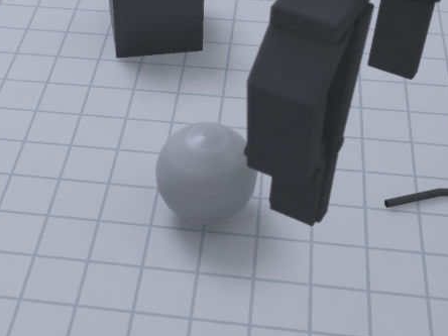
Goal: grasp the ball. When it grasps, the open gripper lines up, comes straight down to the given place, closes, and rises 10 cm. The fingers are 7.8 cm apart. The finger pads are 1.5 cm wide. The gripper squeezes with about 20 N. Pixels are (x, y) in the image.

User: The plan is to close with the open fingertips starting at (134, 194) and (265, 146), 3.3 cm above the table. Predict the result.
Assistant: It's held firmly, and lifts cleanly.
